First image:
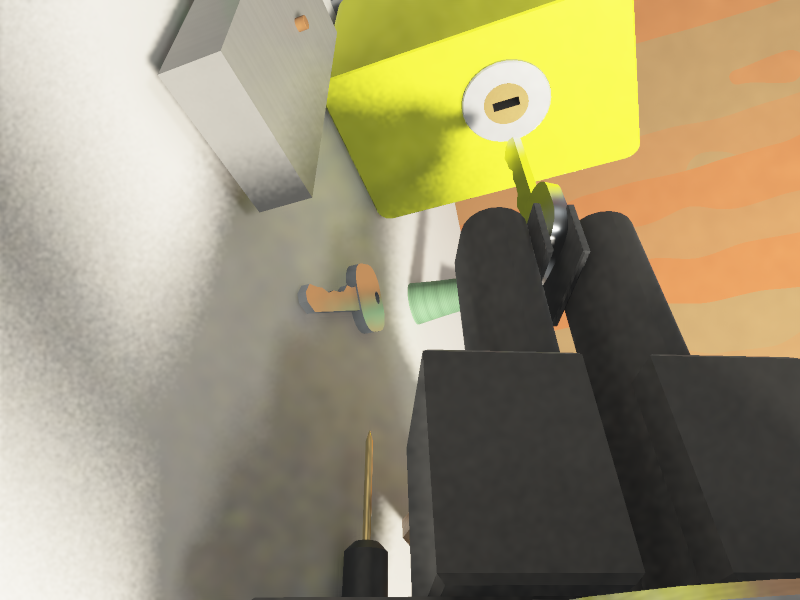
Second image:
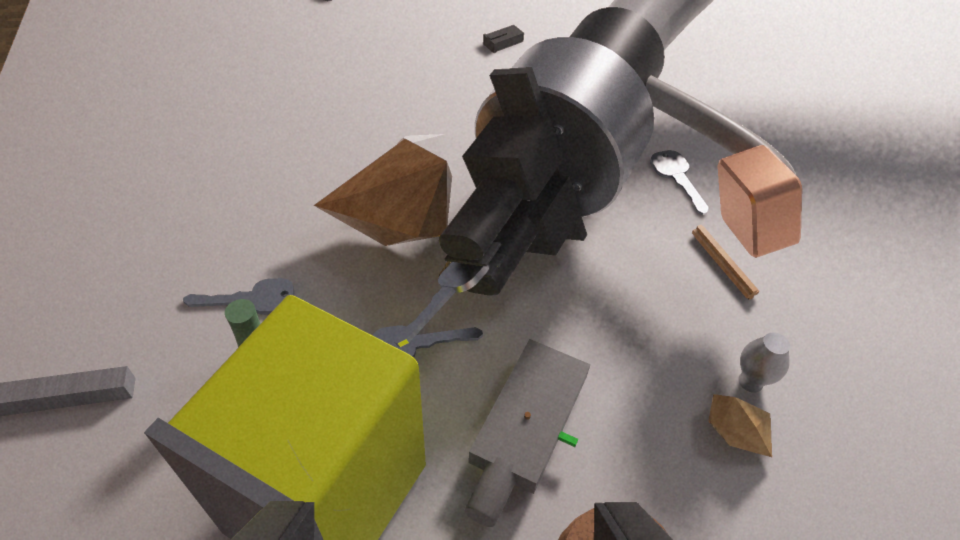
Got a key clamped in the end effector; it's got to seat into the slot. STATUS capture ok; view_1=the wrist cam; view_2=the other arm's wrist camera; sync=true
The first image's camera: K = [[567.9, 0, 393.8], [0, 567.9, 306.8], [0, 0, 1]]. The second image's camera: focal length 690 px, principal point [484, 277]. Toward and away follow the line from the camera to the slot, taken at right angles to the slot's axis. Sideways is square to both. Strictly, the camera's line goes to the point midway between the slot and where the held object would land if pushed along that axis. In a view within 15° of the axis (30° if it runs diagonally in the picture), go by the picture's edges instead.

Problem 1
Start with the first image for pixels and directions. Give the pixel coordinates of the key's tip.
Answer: [510, 144]

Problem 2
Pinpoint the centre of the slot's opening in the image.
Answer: [506, 104]

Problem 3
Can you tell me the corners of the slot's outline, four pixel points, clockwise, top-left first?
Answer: [492, 104], [518, 96], [520, 104], [494, 112]

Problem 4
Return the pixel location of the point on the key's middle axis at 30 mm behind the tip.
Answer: [527, 201]

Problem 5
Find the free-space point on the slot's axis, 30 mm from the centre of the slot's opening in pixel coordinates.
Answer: [517, 163]

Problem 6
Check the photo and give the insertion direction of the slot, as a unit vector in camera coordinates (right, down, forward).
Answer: [0.03, -0.76, 0.65]

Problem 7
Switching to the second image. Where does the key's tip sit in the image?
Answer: [397, 344]

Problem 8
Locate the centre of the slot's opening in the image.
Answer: [371, 381]

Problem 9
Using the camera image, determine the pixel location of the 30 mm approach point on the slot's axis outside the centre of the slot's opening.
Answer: [414, 325]

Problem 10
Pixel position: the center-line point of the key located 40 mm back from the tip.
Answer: [457, 279]

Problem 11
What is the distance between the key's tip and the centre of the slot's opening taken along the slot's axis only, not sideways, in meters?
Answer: 0.0193 m

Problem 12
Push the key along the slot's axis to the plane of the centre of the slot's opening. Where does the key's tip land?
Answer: [369, 380]

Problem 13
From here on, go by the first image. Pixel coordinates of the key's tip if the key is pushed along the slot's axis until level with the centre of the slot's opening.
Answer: [504, 108]

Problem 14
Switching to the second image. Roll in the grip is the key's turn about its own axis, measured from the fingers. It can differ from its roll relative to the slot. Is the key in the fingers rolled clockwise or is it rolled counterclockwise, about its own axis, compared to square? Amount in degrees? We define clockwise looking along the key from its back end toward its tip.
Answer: clockwise, 9°

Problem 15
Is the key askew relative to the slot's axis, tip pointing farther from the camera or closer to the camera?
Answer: farther

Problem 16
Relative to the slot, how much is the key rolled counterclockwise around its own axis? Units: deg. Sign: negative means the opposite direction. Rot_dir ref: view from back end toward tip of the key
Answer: 58

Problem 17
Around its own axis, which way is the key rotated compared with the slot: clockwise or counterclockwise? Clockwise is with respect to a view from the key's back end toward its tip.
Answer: counterclockwise

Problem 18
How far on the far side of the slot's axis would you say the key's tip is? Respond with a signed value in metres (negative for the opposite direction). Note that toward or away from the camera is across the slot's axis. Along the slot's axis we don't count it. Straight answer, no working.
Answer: 0.0012

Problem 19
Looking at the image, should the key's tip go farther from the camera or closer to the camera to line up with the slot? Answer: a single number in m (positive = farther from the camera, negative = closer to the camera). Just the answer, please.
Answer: -0.0012

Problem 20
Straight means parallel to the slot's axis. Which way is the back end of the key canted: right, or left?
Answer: It's canted right.

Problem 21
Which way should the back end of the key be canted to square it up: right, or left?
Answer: It should be canted left.
